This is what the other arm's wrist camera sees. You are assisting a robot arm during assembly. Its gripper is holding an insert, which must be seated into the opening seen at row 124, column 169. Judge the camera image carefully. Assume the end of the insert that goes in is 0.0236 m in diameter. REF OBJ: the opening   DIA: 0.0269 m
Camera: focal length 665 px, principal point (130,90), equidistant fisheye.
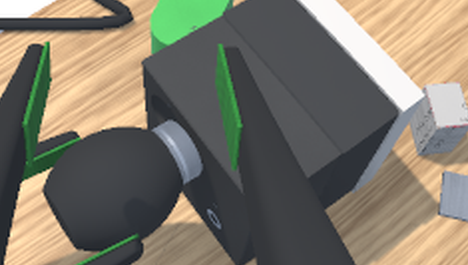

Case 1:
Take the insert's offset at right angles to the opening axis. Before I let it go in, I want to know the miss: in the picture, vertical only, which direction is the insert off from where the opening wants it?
Down
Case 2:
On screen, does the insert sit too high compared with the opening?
No
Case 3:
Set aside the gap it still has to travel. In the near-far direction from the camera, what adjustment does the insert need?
Move it farther from the camera.
